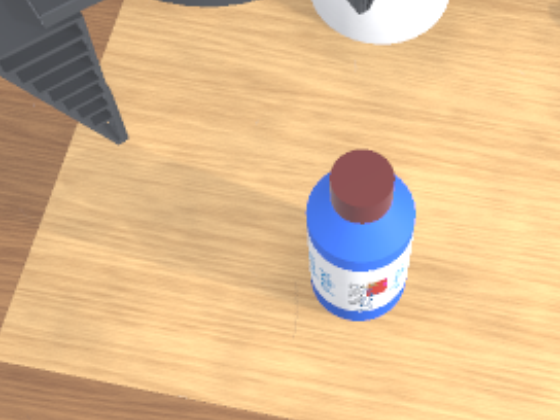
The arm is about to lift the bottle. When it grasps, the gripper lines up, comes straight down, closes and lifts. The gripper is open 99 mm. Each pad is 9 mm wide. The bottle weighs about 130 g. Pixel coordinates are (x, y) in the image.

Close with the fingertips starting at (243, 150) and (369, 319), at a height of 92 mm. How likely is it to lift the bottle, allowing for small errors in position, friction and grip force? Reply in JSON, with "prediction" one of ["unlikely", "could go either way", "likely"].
{"prediction": "unlikely"}
